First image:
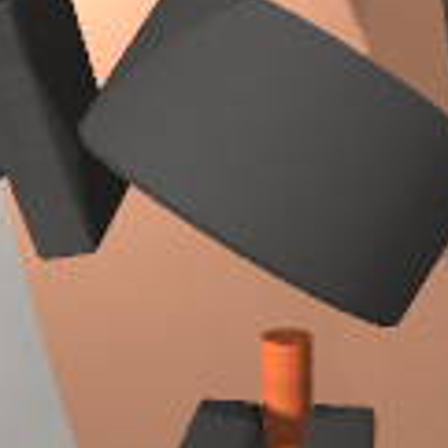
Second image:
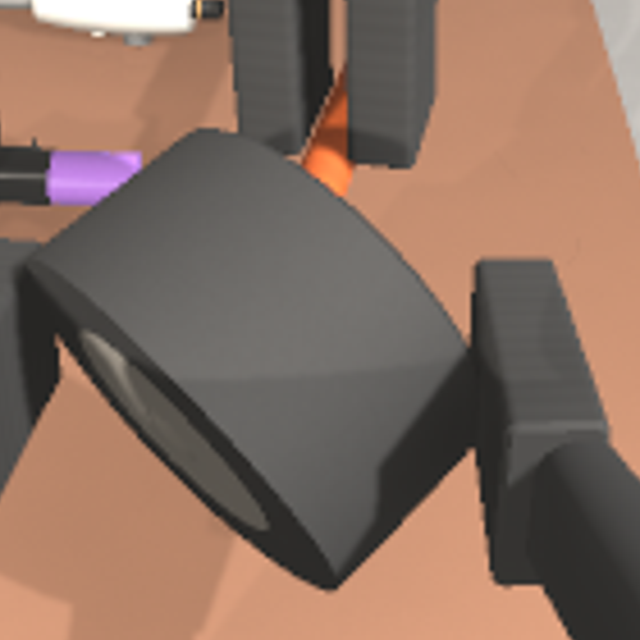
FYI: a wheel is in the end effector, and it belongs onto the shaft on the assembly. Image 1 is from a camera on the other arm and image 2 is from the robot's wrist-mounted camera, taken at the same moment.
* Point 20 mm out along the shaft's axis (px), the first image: (288, 163)
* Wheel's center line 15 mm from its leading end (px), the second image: (213, 395)
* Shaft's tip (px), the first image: (287, 336)
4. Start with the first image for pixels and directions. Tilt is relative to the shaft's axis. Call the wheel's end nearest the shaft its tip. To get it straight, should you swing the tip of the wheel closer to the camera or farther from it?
farther
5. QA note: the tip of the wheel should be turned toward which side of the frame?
Right
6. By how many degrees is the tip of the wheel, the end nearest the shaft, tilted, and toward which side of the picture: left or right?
31° to the left
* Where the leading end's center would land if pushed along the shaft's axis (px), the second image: (356, 208)
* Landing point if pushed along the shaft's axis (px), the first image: (236, 341)
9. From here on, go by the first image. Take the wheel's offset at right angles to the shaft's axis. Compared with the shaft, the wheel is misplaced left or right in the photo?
Left
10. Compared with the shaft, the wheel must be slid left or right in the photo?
Right
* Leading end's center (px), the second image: (326, 293)
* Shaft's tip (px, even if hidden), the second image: (307, 217)
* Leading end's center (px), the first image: (235, 230)
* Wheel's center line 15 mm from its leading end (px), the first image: (307, 114)
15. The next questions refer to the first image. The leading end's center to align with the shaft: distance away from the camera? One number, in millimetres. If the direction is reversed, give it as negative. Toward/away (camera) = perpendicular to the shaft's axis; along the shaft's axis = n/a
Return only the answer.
1.6
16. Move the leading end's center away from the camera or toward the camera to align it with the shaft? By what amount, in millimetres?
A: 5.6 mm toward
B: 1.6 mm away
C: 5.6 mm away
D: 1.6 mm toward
B
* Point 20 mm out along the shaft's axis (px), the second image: (252, 354)
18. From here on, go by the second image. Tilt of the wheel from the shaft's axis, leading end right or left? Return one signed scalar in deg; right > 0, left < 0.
25
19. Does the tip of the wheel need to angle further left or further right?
Further left
